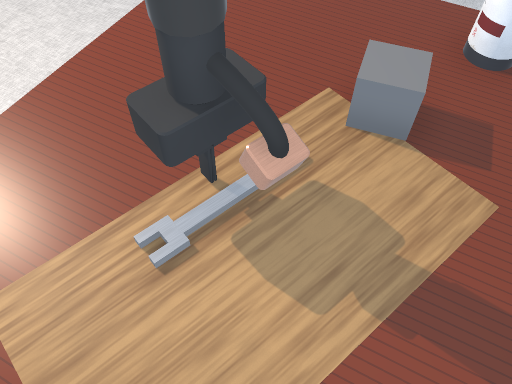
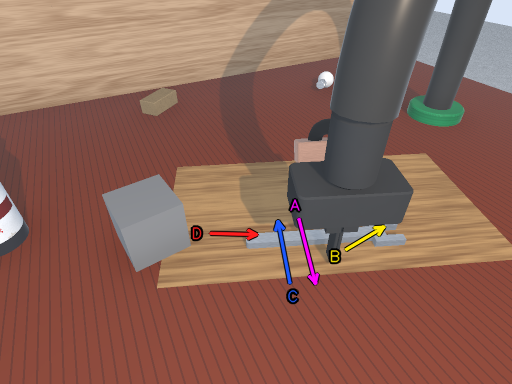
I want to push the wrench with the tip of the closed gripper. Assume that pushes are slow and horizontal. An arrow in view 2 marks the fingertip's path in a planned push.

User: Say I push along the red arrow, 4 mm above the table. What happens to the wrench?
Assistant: It slides along with almost no turn.
